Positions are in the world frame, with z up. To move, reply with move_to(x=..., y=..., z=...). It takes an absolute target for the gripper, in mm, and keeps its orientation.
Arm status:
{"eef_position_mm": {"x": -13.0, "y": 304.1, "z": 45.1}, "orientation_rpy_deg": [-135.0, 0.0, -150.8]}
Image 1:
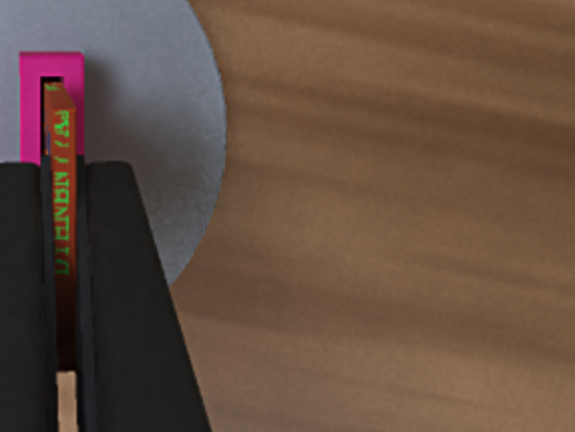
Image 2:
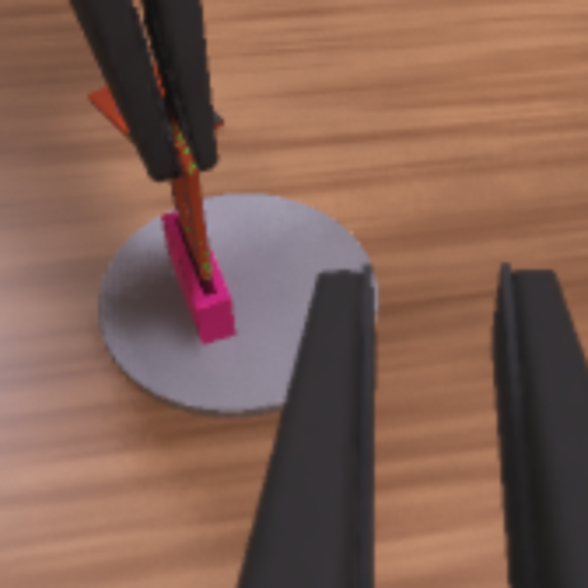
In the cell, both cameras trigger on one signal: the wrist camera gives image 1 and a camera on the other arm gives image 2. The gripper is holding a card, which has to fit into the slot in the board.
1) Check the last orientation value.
[-135.0, 0.0, -150.8]

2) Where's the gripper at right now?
{"x": -13.0, "y": 304.1, "z": 45.1}
